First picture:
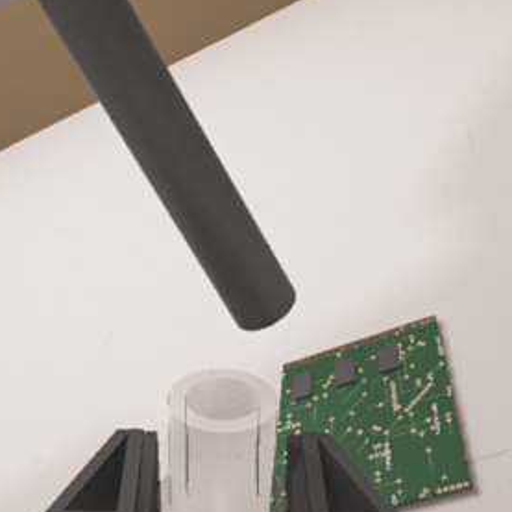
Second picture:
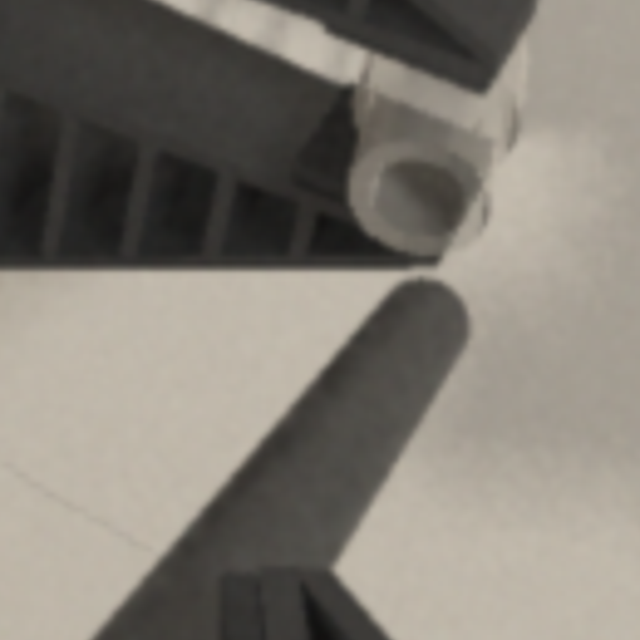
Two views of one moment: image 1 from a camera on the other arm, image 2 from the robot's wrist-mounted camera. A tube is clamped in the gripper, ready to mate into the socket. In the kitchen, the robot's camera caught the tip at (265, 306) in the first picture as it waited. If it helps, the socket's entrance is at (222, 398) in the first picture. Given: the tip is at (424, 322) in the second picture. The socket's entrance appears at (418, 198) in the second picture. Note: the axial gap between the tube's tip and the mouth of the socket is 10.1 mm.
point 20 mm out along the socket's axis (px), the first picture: (222, 233)
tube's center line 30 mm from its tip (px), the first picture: (135, 88)
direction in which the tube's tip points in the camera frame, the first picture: [0.48, 0.82, 0.31]
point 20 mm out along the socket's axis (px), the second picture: (389, 348)
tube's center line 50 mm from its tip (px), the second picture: (315, 474)
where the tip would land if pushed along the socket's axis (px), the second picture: (437, 249)
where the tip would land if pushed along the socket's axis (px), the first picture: (264, 385)
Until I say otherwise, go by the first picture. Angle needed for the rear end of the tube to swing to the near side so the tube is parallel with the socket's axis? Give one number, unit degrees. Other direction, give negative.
-10
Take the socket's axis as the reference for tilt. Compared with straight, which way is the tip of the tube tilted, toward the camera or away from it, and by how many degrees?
Away from the camera, 10°
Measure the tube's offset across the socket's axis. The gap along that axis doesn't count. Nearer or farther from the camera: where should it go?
nearer
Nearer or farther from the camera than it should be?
farther
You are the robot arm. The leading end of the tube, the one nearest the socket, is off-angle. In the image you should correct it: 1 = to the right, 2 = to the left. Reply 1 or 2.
2
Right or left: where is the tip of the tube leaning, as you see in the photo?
right
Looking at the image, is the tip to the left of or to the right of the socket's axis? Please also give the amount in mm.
right, 5 mm
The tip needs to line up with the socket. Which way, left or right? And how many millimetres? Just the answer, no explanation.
left, 5 mm
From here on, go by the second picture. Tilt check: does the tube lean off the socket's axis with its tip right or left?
right
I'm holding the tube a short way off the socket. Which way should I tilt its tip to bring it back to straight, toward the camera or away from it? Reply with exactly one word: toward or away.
toward
